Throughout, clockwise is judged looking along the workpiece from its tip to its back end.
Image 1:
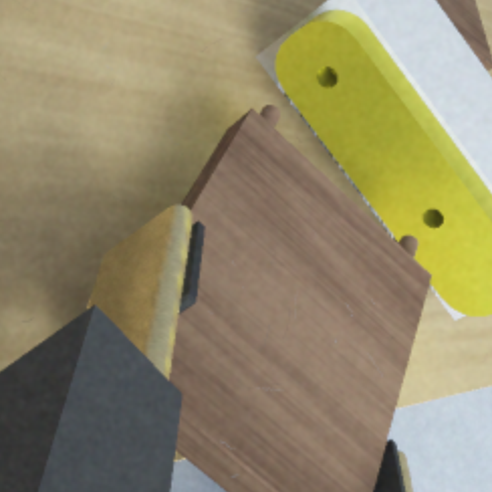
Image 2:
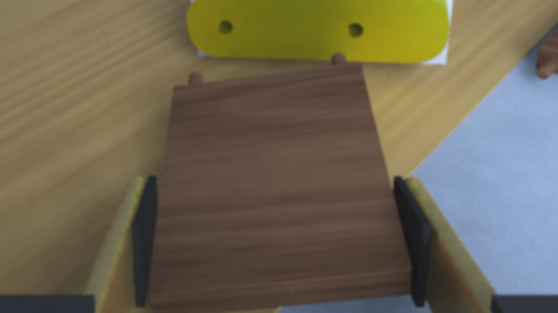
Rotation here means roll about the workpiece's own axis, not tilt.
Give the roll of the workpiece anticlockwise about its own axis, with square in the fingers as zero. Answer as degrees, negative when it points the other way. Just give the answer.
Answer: -9
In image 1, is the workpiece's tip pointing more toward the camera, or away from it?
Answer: Away
